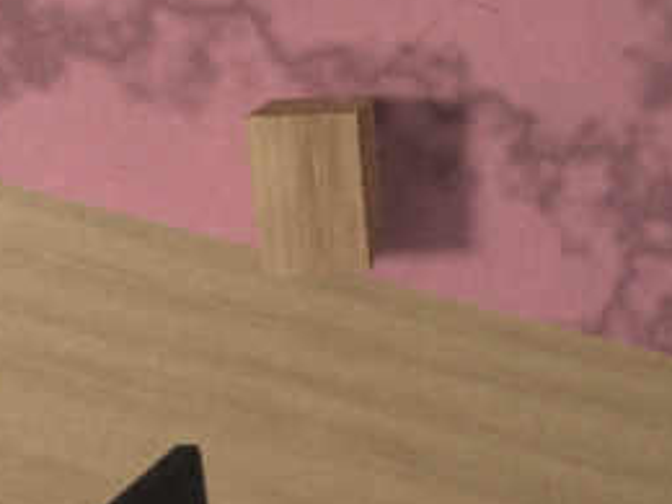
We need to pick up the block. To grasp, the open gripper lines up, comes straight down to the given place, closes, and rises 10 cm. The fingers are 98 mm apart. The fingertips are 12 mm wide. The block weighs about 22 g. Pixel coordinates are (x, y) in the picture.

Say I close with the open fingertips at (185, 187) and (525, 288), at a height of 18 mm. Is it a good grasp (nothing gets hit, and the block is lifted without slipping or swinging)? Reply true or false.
true
